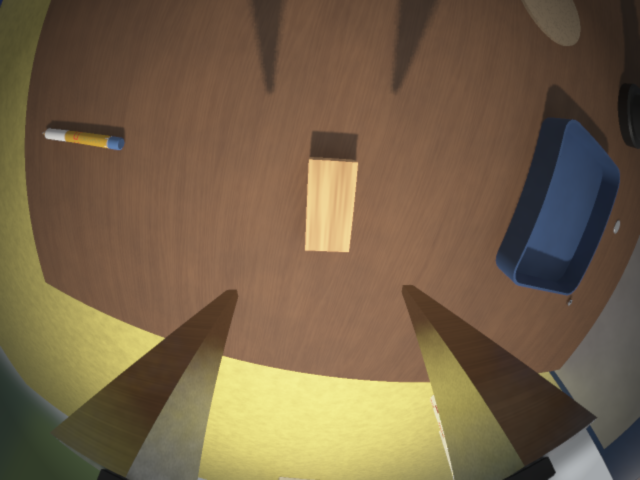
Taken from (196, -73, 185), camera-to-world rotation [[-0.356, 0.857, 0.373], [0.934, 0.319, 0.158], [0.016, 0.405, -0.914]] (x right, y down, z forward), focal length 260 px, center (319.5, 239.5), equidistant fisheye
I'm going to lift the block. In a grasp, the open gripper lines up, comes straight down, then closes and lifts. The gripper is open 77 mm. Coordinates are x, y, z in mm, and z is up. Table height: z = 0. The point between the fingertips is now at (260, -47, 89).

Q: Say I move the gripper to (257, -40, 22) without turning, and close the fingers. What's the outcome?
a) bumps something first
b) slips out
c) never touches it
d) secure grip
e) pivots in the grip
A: c
